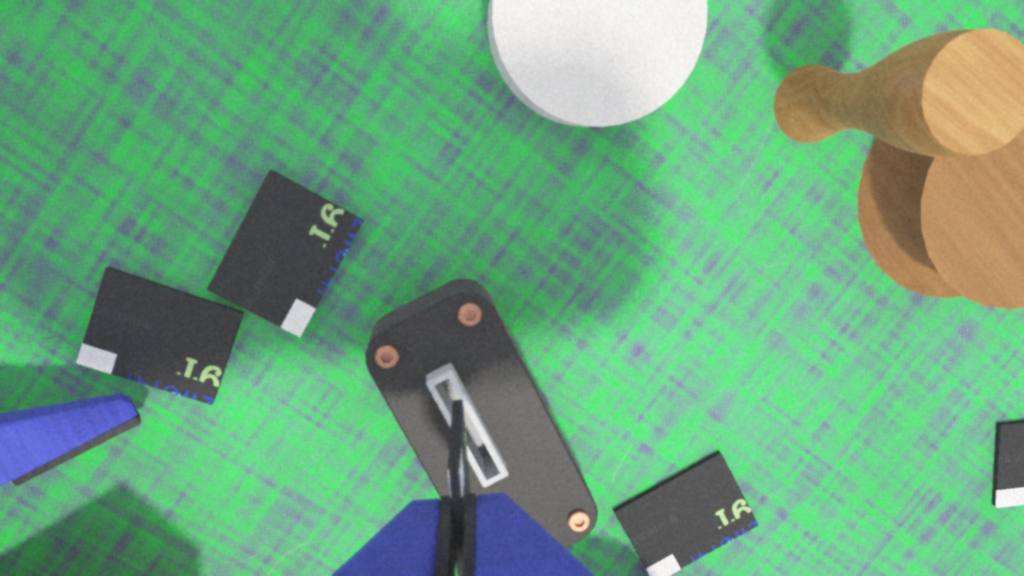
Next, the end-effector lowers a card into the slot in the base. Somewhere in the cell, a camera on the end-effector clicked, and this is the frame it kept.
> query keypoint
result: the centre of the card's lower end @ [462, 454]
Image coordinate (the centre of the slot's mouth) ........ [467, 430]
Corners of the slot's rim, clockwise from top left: [433, 385], [448, 378], [500, 473], [486, 480]
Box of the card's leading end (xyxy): [452, 398, 472, 509]
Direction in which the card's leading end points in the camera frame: [-0.05, -0.21, 0.98]
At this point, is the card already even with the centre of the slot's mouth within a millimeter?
No
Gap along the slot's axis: 15 mm
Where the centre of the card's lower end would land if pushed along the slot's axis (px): [459, 428]
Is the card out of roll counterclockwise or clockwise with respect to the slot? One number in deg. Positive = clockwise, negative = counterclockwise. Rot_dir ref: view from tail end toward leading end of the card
22.5
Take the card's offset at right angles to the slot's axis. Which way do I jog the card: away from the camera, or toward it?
away
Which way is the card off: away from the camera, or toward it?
toward
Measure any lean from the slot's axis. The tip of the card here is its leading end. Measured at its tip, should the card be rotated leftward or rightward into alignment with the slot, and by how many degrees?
Leftward, 3.2°
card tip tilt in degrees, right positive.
3.2
